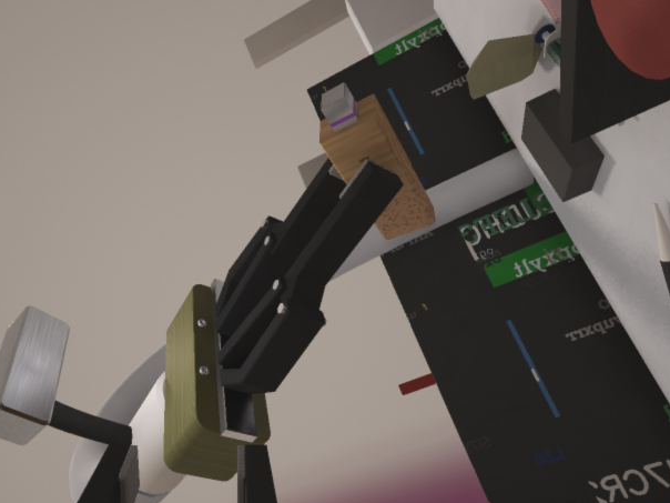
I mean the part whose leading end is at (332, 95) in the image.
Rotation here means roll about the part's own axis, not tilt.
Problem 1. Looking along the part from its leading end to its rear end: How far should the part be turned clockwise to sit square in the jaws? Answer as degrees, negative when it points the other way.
-16
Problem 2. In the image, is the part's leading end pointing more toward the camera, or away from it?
toward
